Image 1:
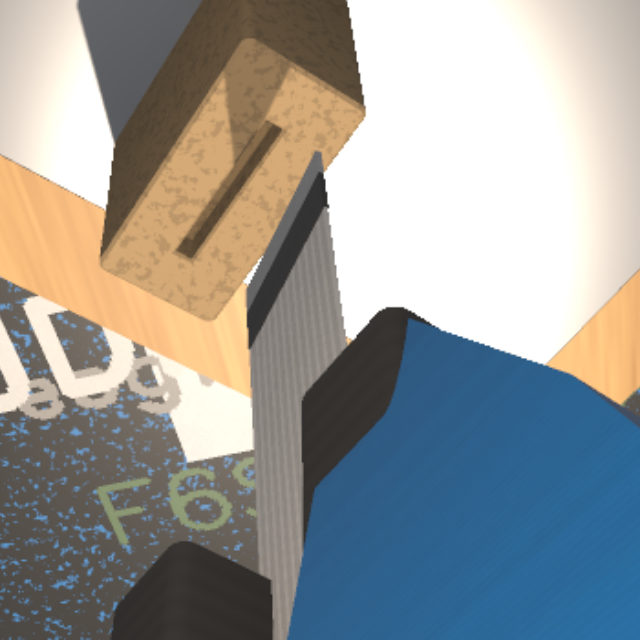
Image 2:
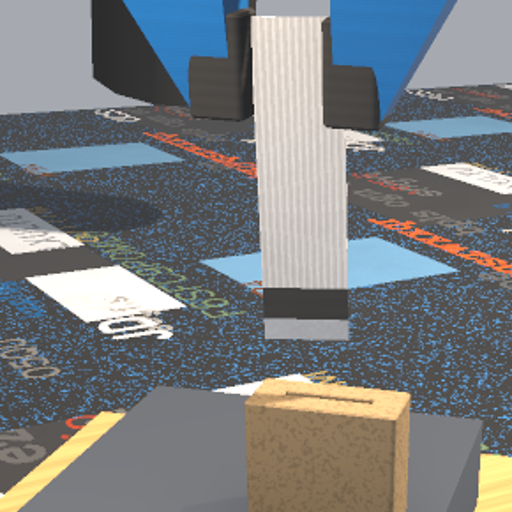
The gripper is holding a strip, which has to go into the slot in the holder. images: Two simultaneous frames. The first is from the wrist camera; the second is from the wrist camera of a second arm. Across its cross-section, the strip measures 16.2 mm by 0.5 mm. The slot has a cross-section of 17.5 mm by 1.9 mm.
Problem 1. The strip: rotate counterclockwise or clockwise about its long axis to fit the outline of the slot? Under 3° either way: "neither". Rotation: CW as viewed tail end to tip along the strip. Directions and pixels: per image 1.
Clockwise
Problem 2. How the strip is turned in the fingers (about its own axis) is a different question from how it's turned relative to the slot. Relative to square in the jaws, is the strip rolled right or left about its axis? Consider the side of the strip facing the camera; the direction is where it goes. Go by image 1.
Left
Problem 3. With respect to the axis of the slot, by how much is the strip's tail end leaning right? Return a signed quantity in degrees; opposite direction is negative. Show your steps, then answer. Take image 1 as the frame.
Tip at (282, 224)
30 mm back along its center line: (299, 425)
If it were straight, that would be at (294, 432)
The difference has a component of 5.2 px right
At about 13.01 px/mm, that's 5.2 / 13.01 = 0.4 mm
Its tail end leans asin(0.4 / 30) = 1° that way, so its tip points left
Final answer: 1
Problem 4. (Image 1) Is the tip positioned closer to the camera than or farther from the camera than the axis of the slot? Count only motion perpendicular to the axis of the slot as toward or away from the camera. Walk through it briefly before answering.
Image 1: tip at (282, 224), slot at (227, 193)
Image 2: tip at (307, 339), slot at (328, 397)
Let g be the gap along the axis, d the offset away from image 1's camera, and s the offset to the right in image 1
s ≈ 5.2 mm
In image 1 it looks 2.8 mm out along the axis: 0.5 g + 0.86 d - 0.03 s = 2.8
In image 2 it looks 11.1 mm out along the axis: 0.93 g + 0.12 d + 0.34 s = 11.1
Solving: g = 10.4 mm, d = -2.6 mm
Final answer: Closer
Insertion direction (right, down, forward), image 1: [-0.04, -0.69, 0.73]
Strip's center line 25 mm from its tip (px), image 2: (302, 207)
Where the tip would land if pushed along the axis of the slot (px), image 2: (307, 389)
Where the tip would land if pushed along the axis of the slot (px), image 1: (278, 168)
